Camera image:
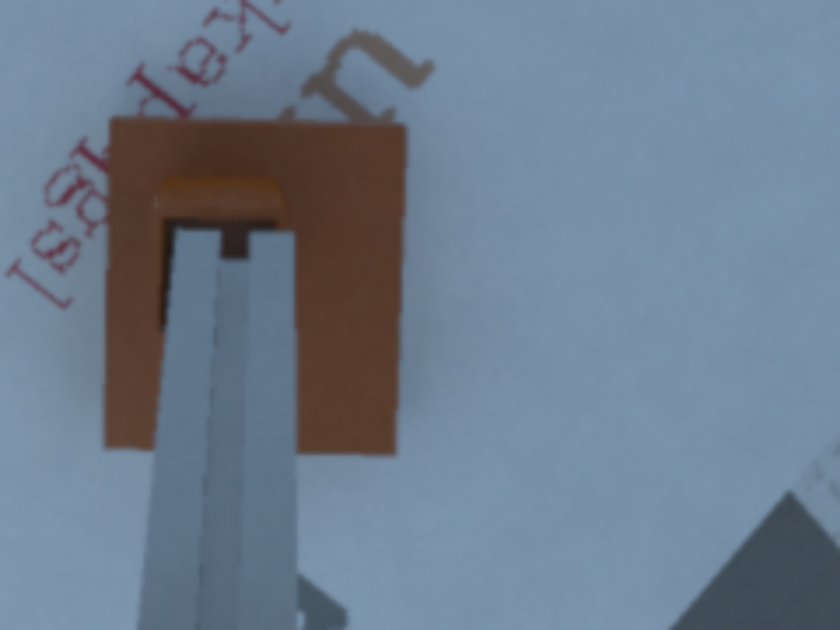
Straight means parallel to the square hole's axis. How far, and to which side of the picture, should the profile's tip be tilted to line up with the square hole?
1.5° to the left
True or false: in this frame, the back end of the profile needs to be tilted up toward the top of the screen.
True
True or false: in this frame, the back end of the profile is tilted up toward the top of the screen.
False
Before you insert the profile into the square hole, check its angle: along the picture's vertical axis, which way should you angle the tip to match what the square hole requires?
Down
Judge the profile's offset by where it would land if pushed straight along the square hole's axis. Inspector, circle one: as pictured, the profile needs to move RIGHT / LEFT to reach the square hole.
Left
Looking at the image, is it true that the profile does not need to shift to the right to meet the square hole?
Yes
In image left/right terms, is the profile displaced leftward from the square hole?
No
